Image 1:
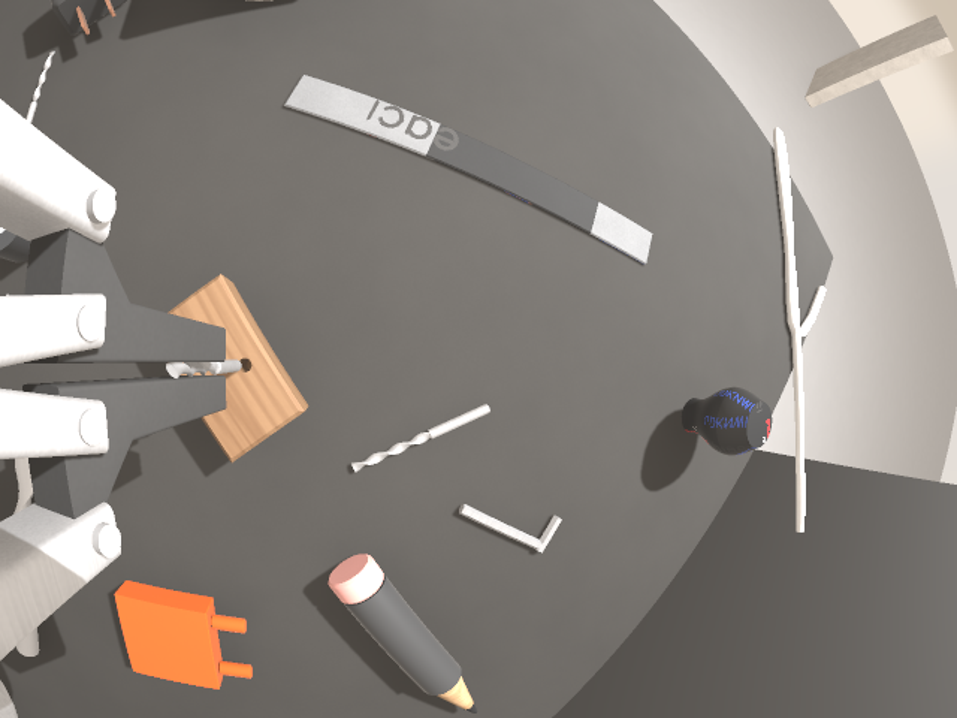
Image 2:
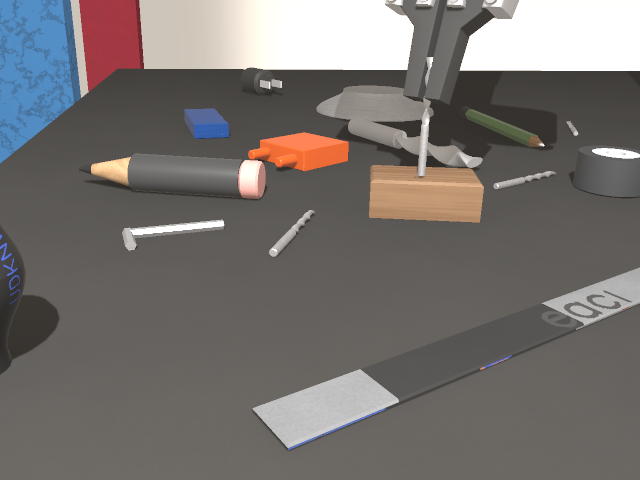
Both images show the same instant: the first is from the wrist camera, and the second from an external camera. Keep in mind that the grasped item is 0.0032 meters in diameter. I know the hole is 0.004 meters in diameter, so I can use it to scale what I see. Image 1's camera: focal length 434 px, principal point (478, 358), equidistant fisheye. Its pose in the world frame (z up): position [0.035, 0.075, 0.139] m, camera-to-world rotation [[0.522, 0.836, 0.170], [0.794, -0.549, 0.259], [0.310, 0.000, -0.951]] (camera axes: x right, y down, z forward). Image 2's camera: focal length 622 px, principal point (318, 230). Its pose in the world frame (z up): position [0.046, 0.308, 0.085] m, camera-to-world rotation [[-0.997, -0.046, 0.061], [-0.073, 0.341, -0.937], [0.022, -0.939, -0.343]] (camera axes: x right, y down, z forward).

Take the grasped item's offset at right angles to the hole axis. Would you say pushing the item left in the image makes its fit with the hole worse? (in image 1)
Yes
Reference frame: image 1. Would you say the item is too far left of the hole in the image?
Yes
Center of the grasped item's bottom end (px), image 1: (236, 365)
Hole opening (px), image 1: (244, 365)
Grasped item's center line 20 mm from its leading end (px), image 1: (216, 367)
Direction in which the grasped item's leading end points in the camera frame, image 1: [-0.31, 0.00, 0.95]
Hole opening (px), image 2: (418, 177)
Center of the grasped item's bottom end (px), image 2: (421, 175)
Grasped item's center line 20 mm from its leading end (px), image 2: (424, 129)
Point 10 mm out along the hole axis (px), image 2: (420, 154)
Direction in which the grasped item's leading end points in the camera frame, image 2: [-0.02, 0.94, 0.34]
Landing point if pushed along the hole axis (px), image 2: (421, 176)
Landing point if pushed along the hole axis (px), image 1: (236, 365)
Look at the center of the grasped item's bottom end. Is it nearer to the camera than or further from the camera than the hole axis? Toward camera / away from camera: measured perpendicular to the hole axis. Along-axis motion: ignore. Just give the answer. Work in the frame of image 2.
Further
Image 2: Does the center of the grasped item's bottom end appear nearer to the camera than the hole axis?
No
